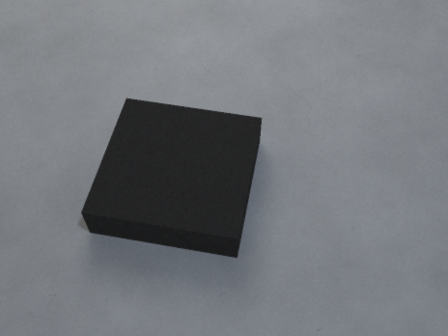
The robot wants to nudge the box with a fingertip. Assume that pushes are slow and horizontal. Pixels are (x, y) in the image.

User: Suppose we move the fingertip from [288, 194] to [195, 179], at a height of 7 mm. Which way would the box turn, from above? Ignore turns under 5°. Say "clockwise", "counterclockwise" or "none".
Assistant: none
